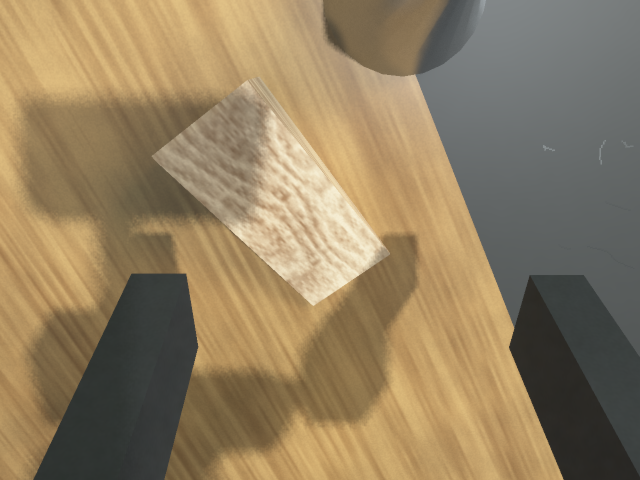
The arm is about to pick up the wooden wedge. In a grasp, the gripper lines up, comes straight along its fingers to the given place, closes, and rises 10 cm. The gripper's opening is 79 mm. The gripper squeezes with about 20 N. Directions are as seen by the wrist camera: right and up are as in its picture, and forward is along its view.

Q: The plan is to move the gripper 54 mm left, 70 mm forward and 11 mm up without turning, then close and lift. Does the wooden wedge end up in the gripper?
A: No

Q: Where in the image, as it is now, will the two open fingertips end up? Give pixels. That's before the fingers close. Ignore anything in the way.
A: [93, 256] and [304, 256]

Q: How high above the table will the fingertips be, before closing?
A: 10 mm

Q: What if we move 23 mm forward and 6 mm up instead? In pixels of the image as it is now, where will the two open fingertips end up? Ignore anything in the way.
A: [212, 277] and [487, 278]

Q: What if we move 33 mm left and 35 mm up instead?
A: [58, 165] and [383, 167]
